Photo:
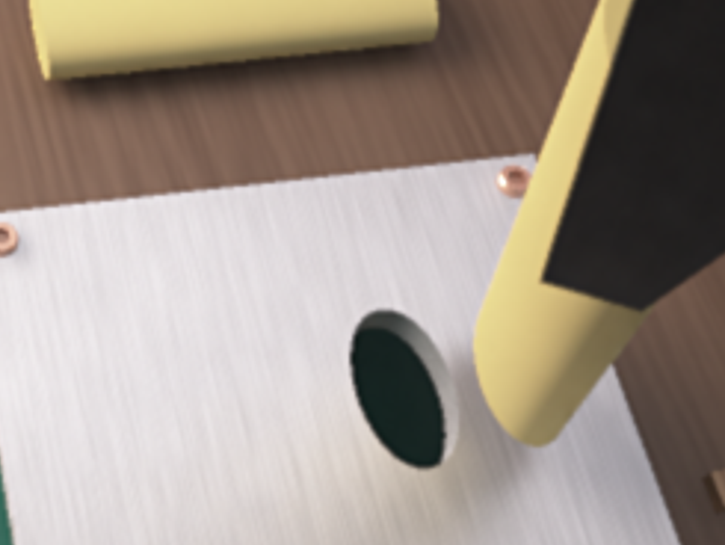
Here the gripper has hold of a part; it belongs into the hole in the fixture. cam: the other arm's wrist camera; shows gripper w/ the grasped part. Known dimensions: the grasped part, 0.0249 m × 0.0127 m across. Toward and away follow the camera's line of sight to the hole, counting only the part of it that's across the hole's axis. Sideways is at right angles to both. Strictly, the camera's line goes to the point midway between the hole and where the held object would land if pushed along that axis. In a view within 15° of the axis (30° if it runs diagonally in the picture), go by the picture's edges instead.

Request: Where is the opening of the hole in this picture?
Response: (403,386)

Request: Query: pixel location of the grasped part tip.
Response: (521,368)

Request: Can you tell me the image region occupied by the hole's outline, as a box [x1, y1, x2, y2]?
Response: [349, 309, 458, 468]

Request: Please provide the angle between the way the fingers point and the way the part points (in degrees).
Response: 10 deg

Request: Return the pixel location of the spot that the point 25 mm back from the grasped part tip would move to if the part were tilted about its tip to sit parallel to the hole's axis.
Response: (594,281)

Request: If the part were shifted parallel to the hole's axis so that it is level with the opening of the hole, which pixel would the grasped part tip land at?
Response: (496,397)

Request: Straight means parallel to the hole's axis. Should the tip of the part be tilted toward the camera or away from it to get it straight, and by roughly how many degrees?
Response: Toward the camera, 15°

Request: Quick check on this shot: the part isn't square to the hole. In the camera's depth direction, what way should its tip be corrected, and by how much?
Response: Toward the camera, 15°

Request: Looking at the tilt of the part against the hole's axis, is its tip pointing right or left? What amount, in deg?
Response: right, 5 deg

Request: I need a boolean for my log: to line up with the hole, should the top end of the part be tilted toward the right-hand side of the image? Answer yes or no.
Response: yes

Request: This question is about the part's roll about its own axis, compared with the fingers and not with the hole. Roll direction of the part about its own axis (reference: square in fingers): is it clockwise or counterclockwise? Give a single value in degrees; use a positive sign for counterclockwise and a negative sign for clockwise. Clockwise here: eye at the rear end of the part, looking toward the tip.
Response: 31
